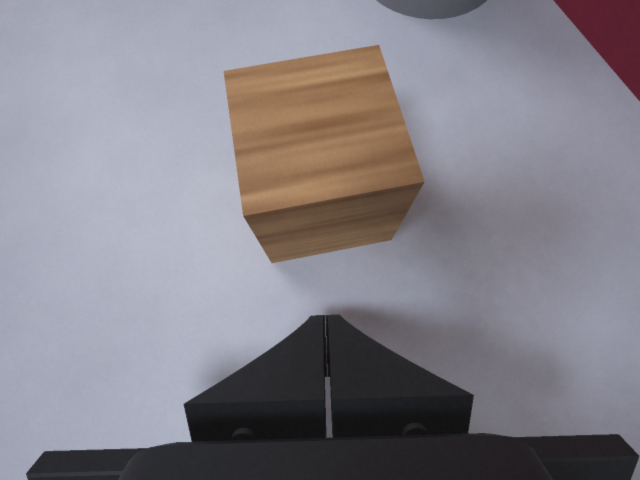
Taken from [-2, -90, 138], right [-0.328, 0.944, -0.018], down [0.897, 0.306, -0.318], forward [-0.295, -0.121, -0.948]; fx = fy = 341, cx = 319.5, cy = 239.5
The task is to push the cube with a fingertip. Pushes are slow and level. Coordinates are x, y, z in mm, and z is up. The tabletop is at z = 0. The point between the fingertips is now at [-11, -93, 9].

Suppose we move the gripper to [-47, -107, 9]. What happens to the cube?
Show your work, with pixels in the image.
The push goes from [325, 326] to [321, 229].
In the image, it goes mostly up.
The center of mass is at [319, 167]. Projected to the push's height, it's at [319, 188].
The push's line passes through the center of mass.
Pushing up, through the center of mass, slides it with almost no turn.
Answer: It slides along with almost no turn.
